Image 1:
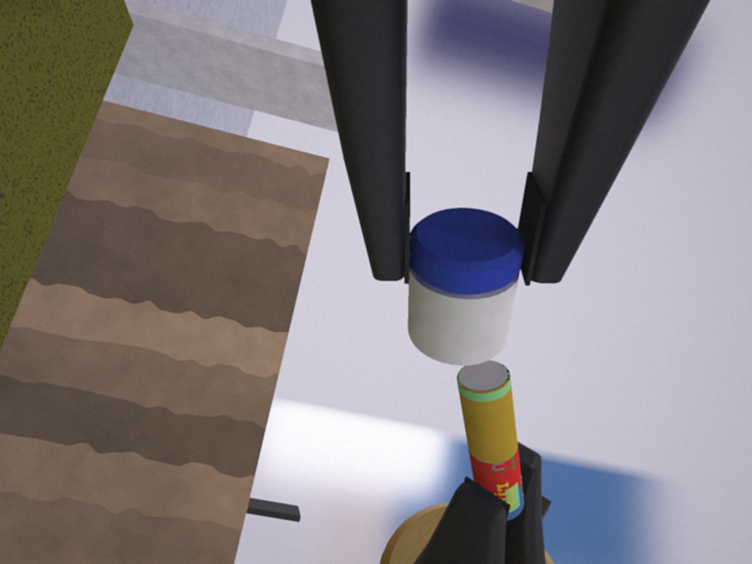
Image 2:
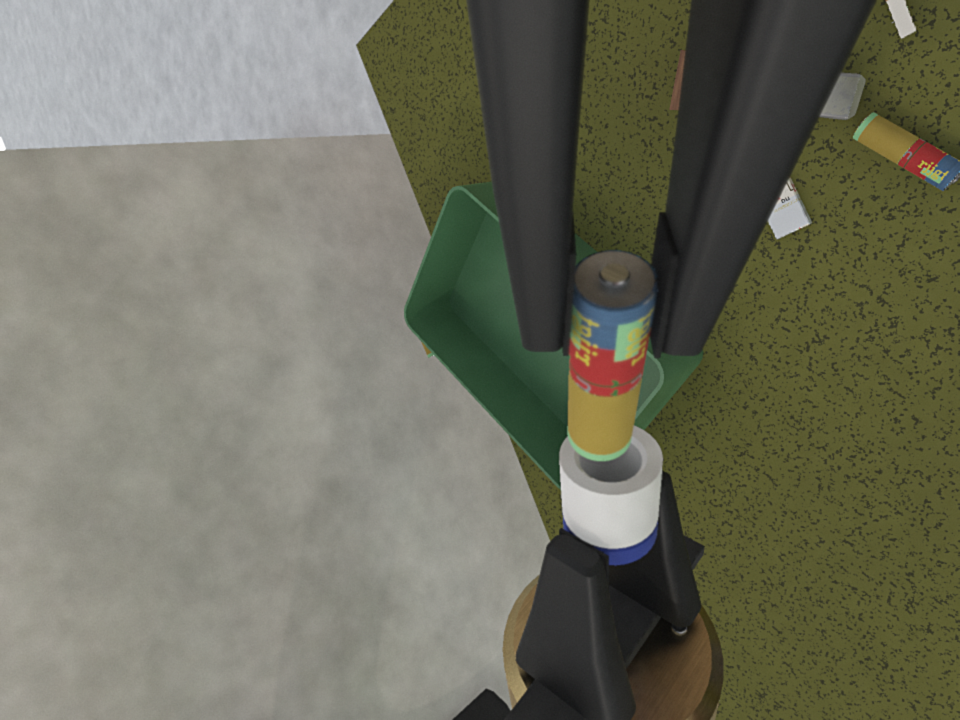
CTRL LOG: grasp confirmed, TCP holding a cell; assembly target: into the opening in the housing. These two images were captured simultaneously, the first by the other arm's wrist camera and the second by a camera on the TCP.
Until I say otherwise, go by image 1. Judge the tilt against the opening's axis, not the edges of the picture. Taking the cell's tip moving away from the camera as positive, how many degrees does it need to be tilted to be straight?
-9°

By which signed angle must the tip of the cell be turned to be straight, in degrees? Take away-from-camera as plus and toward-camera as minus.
-9°

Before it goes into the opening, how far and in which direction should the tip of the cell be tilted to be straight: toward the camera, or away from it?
9° toward the camera

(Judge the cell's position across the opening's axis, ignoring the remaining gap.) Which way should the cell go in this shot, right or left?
It should go left.

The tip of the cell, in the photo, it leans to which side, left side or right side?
left

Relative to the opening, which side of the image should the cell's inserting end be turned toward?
Right
